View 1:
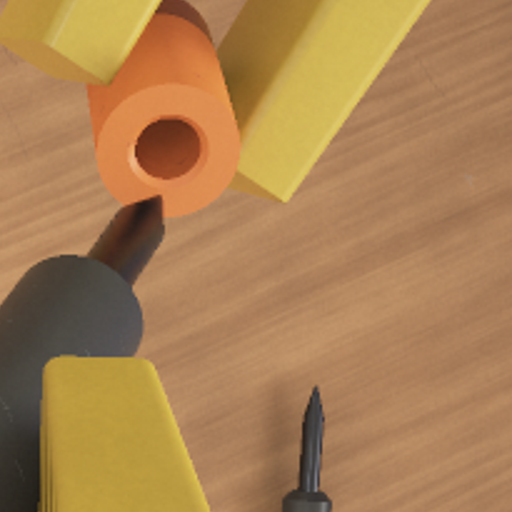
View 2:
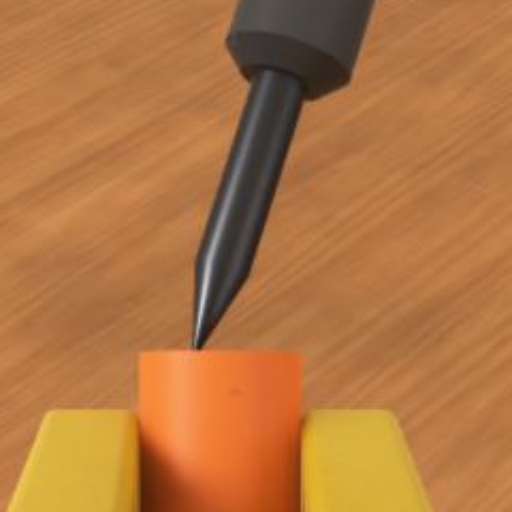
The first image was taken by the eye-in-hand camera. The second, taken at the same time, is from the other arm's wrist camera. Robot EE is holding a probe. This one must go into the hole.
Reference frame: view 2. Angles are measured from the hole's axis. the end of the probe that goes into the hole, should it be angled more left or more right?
right
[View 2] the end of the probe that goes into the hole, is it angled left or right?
left
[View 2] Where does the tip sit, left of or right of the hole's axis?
left
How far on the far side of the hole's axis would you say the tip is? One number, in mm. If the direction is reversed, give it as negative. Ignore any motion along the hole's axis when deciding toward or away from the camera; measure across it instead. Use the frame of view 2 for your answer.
4.1
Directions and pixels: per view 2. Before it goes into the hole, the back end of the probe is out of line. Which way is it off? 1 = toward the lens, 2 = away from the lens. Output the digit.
2
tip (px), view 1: (159, 198)
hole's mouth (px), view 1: (168, 151)
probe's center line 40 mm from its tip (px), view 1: (24, 395)
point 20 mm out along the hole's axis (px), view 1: (189, 251)
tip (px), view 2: (196, 349)
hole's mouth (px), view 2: (220, 352)
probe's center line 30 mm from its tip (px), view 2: (300, 19)
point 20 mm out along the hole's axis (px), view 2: (220, 103)
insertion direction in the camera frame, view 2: [0.00, 1.00, 0.06]
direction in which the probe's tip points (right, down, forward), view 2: [-0.30, 0.95, -0.11]
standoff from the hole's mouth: 0.3 mm
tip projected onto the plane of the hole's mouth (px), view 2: (196, 353)
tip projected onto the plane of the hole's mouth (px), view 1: (158, 197)
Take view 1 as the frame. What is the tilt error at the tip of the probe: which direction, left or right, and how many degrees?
Right, 18.7°
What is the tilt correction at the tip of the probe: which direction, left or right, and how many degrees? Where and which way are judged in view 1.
Left, 18.7°
